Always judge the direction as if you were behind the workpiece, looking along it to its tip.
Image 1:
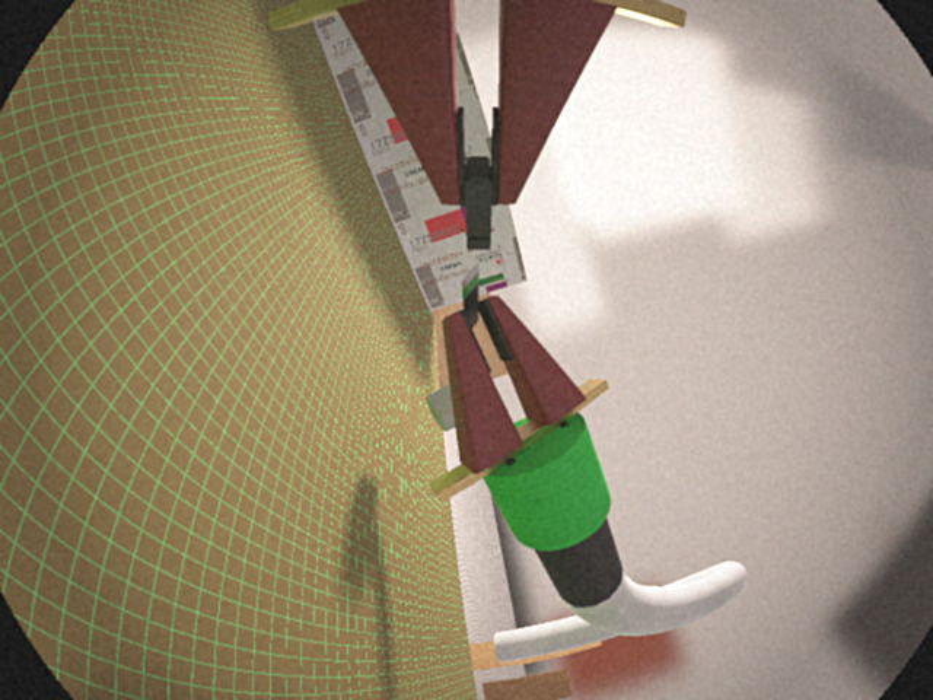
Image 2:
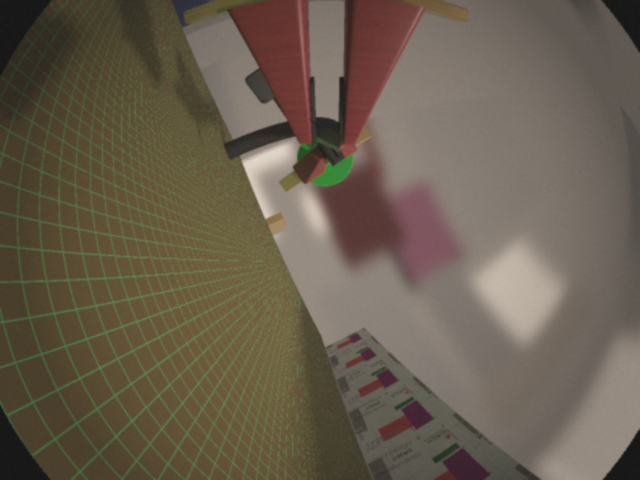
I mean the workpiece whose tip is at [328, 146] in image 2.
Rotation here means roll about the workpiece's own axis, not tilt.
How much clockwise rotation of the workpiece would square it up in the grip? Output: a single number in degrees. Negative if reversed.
-29
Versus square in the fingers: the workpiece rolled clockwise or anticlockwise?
Clockwise
